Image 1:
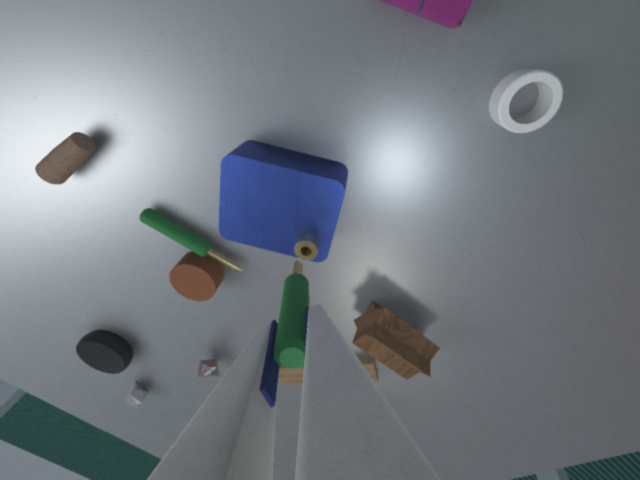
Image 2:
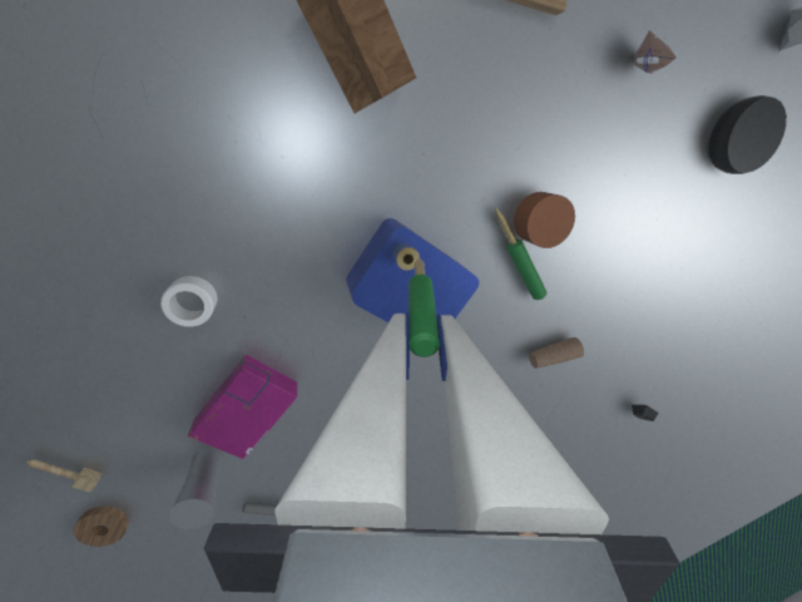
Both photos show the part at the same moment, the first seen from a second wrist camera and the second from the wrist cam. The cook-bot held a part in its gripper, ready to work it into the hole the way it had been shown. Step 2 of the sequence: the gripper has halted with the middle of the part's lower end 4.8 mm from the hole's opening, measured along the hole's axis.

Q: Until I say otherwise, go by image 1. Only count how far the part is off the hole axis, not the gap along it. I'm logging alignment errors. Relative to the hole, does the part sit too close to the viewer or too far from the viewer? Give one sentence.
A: It sits too far from the viewer.

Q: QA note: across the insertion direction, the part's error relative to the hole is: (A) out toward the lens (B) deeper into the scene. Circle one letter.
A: B

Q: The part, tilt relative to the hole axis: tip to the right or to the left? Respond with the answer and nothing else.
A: Left

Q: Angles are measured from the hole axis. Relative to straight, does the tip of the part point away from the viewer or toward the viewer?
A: away

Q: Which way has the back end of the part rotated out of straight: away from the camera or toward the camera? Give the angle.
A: Toward the camera, 15.9°
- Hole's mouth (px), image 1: (305, 251)
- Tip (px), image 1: (297, 260)
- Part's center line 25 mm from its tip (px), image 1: (296, 278)
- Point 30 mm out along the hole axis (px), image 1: (296, 282)
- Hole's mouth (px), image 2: (408, 259)
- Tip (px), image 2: (418, 258)
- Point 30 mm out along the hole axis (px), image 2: (422, 274)
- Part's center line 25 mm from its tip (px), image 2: (420, 277)
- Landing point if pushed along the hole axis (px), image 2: (416, 256)
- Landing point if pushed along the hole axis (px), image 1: (299, 255)

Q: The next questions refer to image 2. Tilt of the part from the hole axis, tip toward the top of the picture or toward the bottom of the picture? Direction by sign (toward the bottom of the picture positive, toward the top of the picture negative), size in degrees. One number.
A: -8.3

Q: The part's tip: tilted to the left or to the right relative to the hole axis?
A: Right

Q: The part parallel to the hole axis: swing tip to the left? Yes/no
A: Yes
